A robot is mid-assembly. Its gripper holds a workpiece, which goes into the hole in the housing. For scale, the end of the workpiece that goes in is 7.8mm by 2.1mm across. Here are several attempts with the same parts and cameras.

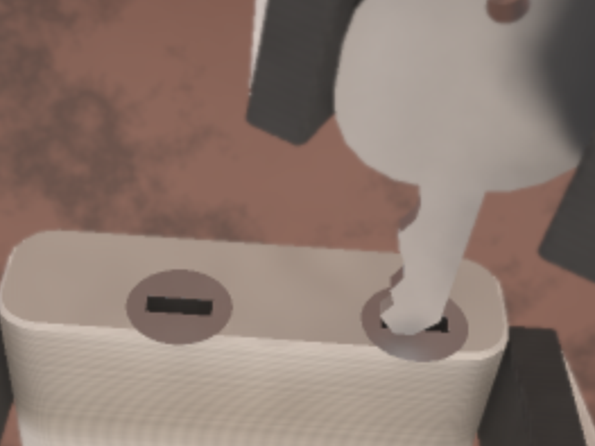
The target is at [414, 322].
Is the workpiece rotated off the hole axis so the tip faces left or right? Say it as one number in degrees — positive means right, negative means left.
-3.2

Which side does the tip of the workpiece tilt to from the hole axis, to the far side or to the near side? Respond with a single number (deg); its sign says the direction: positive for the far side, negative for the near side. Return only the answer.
3.5

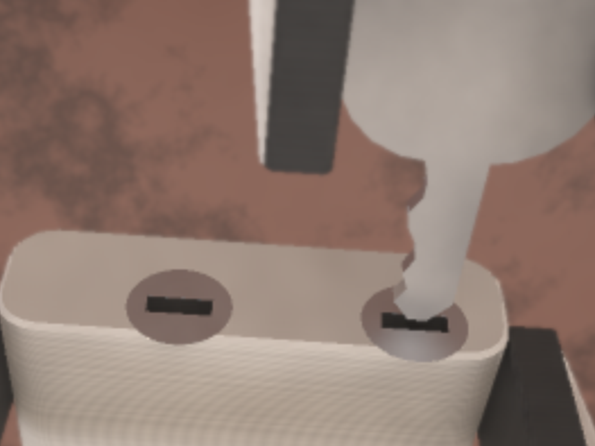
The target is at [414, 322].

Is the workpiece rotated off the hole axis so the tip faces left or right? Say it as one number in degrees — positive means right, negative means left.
0.0

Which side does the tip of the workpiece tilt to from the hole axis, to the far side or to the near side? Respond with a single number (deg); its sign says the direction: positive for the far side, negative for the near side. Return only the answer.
0.0

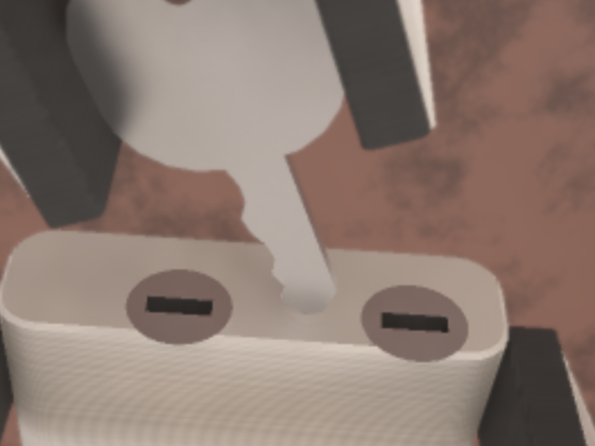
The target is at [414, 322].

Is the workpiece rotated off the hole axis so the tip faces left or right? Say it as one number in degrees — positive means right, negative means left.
21.6

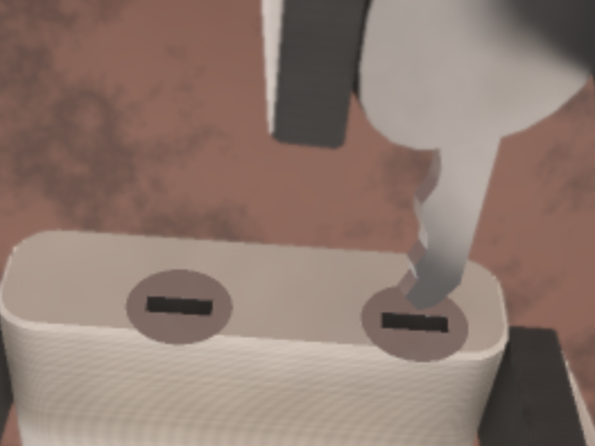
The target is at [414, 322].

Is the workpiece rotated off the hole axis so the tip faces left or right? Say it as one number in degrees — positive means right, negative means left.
-0.2

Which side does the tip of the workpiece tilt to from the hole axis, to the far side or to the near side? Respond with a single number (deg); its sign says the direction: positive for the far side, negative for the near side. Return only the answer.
0.8

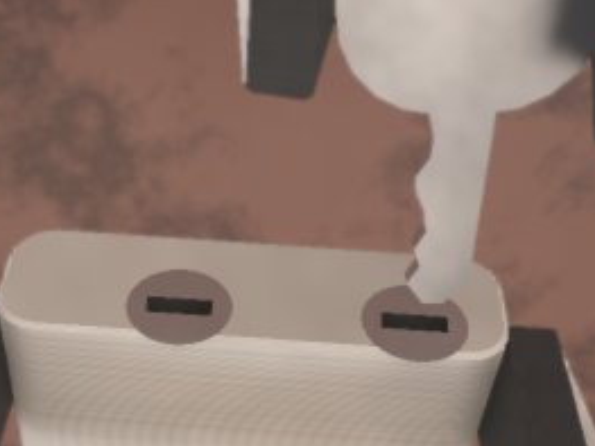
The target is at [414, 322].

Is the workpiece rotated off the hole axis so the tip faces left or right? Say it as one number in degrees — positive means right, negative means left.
4.7

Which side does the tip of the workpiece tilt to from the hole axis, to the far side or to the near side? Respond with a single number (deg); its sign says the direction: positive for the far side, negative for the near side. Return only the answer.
-8.9

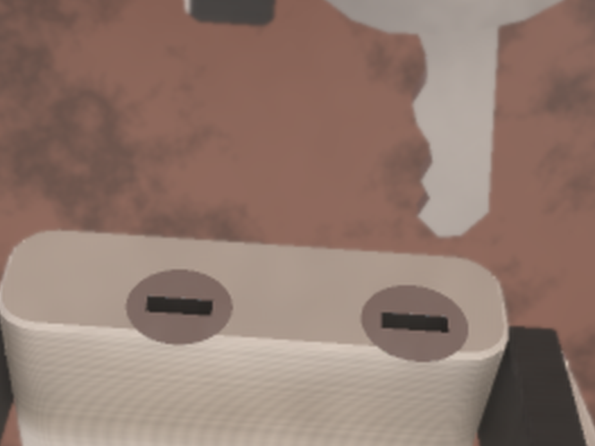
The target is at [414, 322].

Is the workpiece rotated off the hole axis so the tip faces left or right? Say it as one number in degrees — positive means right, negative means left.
9.5

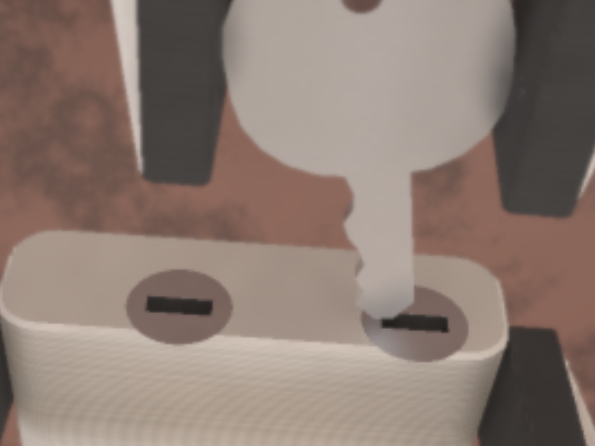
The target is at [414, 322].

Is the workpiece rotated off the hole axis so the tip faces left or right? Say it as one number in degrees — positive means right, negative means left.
9.4

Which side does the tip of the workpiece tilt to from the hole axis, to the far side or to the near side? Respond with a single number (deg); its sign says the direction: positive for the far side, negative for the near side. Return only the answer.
6.9

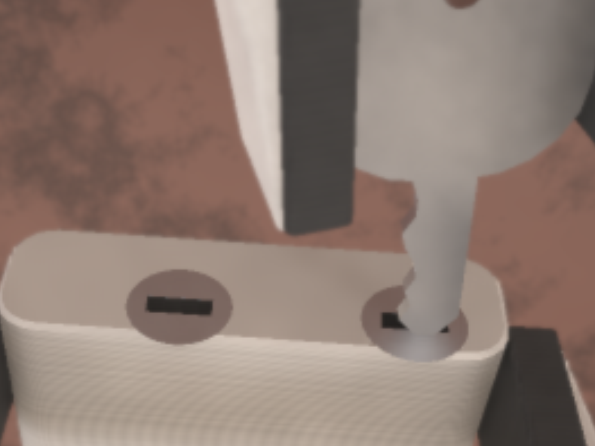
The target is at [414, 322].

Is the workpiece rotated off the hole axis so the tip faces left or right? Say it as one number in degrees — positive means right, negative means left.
5.3
